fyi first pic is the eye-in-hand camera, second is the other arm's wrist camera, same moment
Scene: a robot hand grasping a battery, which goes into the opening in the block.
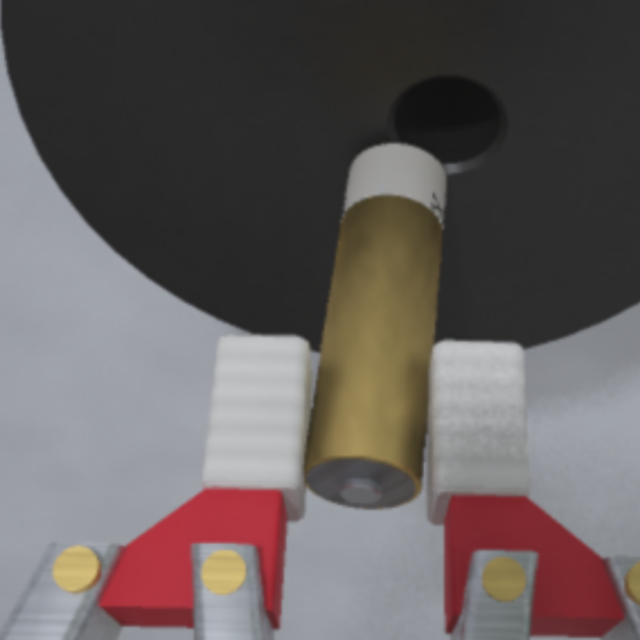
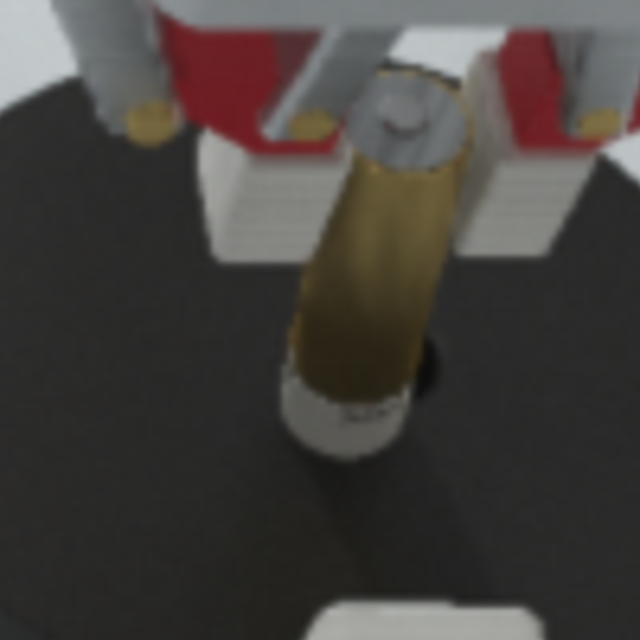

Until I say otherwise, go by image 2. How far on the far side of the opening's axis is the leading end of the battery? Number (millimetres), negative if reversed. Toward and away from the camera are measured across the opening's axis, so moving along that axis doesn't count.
-11
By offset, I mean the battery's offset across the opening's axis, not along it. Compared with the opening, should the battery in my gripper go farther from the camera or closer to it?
It should go farther from the camera.
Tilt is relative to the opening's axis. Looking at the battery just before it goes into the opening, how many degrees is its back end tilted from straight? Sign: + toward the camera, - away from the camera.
+7.0°
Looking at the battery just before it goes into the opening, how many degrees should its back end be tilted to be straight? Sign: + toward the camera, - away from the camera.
-7.0°
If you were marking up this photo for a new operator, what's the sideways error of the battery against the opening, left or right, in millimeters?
Left, 3 mm
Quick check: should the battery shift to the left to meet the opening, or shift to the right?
It should shift to the right.
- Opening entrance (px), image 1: (447, 126)
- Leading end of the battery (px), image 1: (398, 177)
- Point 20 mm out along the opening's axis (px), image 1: (446, 221)
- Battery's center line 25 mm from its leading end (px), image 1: (381, 313)
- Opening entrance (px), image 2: (378, 351)
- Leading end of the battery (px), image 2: (341, 406)
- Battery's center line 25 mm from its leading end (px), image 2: (370, 273)
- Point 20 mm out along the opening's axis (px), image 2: (405, 230)
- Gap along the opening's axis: 1 mm
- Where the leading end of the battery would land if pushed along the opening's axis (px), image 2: (340, 412)
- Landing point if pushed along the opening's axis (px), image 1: (398, 173)
